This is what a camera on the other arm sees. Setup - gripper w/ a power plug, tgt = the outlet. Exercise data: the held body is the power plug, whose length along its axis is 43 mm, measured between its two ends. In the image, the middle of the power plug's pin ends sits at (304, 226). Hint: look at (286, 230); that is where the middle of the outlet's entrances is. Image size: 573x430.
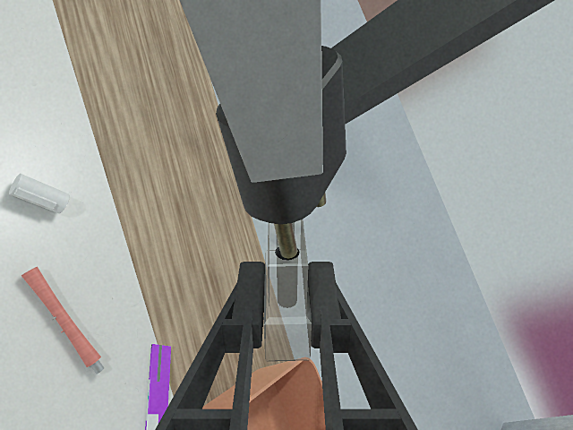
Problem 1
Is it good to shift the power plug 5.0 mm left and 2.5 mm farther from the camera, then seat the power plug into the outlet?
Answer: Not yet. Swing the power plug's rear end 8° right and 12° farther from the camera, pivoting on its tip. Twist it 29° counterclockwise, as seen from its rear end. Then make that move, and push it straight in.
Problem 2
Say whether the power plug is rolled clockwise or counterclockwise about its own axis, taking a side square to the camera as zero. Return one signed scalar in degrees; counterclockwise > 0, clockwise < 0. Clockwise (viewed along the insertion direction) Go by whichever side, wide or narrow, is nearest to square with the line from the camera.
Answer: -31
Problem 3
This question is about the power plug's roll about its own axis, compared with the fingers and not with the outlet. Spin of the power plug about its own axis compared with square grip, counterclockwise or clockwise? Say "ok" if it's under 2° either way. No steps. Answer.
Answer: Clockwise
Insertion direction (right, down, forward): [0.00, 0.83, 0.55]
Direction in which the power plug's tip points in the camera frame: [0.14, 0.69, 0.71]
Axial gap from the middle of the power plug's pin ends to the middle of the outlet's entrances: 3.2 mm
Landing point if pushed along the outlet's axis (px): (304, 236)
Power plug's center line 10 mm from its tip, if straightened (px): (305, 194)
